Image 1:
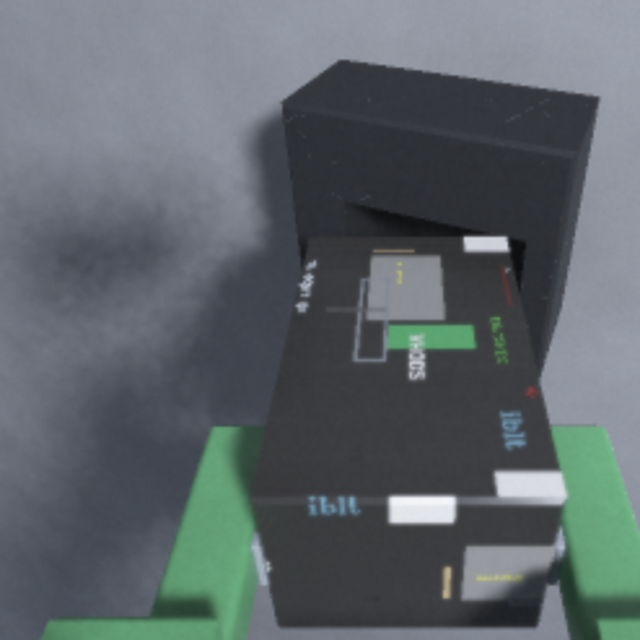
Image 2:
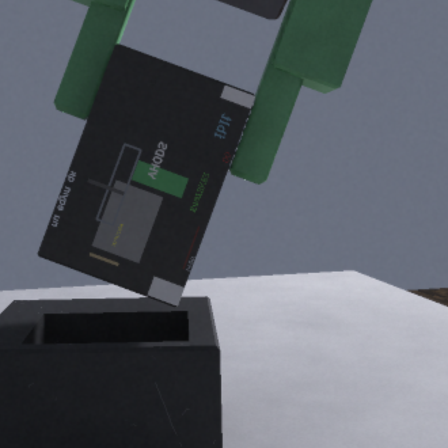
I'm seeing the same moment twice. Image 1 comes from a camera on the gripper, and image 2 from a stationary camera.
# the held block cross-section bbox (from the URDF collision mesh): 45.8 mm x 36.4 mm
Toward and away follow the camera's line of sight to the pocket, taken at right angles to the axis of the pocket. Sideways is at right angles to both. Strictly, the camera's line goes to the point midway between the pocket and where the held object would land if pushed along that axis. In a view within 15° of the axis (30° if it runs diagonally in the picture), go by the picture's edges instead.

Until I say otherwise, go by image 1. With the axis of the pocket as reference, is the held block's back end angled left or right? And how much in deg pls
19.1° right

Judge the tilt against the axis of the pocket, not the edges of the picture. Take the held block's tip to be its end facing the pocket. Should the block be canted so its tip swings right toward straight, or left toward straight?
Right

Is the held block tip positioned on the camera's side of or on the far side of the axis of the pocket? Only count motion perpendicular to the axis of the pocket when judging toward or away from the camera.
camera's side

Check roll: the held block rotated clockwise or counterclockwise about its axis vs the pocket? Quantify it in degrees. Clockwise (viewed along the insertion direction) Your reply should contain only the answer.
0.4° counterclockwise

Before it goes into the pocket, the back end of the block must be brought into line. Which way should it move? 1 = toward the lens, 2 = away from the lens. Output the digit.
2
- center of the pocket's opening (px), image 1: x=429, y=282
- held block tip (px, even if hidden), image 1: x=408, y=296
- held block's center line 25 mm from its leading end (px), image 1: x=408, y=368
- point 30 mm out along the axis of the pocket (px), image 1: x=386, y=355
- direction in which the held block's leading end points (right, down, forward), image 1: [0.00, -0.54, 0.84]
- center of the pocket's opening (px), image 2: x=110, y=326
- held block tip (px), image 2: x=110, y=273
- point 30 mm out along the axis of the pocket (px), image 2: x=108, y=232
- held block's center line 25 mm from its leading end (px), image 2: x=137, y=202
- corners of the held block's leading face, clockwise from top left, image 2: x=39, y=256, x=55, y=244, x=173, y=288, x=174, y=307
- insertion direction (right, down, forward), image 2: [0.02, 1.00, 0.01]
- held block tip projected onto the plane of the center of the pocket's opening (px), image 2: x=112, y=321
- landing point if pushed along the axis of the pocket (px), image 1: x=429, y=261
